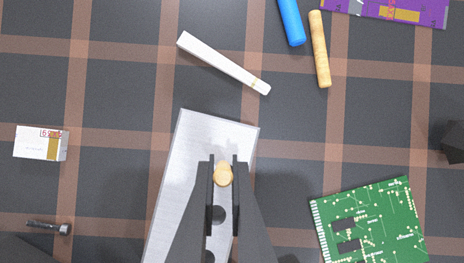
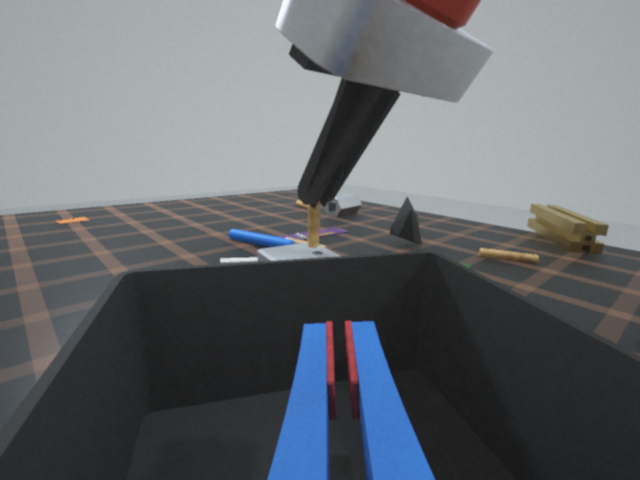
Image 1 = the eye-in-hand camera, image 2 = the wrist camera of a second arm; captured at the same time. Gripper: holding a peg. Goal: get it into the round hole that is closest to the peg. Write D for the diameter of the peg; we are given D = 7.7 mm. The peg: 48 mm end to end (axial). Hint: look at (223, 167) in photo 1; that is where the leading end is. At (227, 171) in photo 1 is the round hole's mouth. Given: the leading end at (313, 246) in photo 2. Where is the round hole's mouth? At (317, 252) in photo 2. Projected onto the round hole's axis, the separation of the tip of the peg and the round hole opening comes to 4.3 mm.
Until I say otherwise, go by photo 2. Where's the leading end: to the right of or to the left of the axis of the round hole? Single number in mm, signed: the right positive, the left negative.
-3.2
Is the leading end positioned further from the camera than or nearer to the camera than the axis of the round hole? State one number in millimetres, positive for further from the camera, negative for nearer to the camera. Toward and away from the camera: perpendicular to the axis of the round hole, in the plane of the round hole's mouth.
+0.2
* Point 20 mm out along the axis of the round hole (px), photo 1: (227, 175)
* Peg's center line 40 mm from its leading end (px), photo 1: (223, 175)
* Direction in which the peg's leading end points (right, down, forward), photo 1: [-0.03, 0.03, 1.00]
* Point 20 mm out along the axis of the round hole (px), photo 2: (318, 224)
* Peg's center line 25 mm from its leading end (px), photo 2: (313, 211)
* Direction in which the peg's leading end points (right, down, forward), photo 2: [-0.03, 0.96, 0.27]
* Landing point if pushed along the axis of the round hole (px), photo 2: (312, 252)
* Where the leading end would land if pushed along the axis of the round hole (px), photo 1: (223, 166)
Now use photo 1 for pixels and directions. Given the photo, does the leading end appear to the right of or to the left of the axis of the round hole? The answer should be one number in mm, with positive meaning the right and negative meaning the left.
-2.1
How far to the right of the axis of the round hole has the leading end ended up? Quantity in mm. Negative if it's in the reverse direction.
-2.1
